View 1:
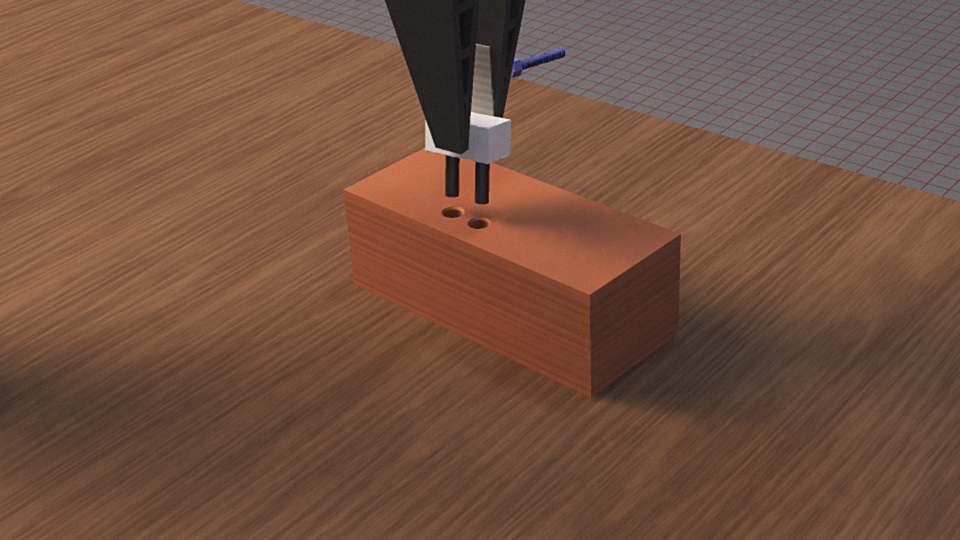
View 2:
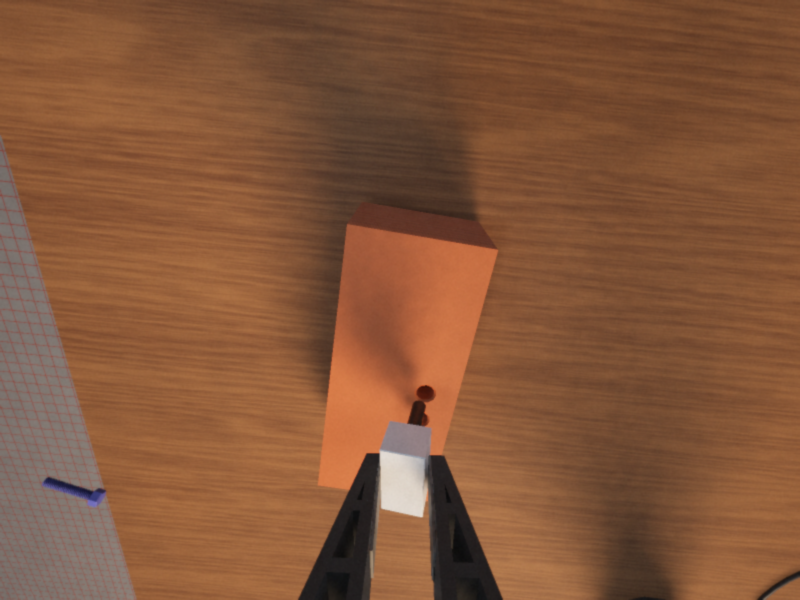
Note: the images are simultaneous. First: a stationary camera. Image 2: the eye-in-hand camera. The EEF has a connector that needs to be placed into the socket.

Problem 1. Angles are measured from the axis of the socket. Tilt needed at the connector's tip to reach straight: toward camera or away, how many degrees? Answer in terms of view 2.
Away, 2°
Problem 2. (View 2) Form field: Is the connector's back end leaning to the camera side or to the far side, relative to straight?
The back end leans 2° to the far side.
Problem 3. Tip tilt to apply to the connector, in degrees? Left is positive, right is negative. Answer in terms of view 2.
+11°
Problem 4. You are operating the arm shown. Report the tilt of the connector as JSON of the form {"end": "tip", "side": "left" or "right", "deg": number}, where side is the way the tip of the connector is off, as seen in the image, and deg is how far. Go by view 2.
{"end": "tip", "side": "right", "deg": 11}
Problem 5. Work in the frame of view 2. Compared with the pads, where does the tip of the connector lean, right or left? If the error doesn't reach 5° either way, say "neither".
Right
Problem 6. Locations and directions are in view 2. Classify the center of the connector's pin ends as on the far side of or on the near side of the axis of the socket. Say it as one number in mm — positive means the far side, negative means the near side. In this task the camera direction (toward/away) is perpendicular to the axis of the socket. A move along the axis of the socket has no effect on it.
0
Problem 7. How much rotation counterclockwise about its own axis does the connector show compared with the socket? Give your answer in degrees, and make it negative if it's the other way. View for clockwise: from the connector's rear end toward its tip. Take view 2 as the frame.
9
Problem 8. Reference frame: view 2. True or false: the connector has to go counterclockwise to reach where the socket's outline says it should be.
False.
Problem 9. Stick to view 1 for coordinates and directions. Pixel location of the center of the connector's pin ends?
(466, 198)
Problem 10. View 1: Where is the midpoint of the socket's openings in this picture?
(465, 217)
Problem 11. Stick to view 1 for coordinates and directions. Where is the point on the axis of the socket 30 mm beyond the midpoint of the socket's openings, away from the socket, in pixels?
(460, 136)
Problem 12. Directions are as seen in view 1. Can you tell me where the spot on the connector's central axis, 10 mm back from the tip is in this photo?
(467, 169)
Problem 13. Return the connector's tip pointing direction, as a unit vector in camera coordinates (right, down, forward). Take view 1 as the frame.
[-0.02, 0.94, 0.35]
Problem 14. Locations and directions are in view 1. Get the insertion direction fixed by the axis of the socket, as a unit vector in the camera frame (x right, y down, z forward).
[0.05, 0.85, 0.52]
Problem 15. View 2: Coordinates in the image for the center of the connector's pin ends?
(418, 418)
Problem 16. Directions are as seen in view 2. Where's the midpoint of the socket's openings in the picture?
(422, 406)
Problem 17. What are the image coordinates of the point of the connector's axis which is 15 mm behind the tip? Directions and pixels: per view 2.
(410, 451)
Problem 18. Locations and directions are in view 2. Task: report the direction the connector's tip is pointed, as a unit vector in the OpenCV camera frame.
[0.22, -0.43, 0.87]
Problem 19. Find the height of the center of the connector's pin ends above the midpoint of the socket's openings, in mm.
6 mm
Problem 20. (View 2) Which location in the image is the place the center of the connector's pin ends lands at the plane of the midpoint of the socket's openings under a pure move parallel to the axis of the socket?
(418, 406)
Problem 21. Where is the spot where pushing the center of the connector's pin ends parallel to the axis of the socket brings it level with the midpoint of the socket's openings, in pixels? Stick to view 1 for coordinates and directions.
(467, 215)
